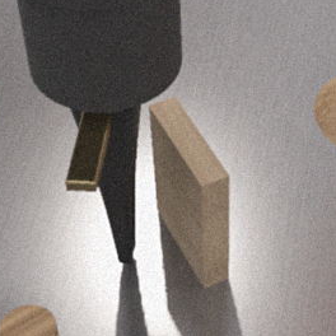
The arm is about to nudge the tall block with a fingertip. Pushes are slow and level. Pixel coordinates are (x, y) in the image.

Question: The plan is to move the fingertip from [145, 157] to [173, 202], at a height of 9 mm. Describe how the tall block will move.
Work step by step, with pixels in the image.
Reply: In the image, it goes mostly down.
The center of mass is at [189, 193]. Projected to the push's height, it's at [191, 231].
The push's line passes through the center of mass.
Pushing down, through the center of mass, slides it with almost no turn.
Answer: It slides along with almost no turn.
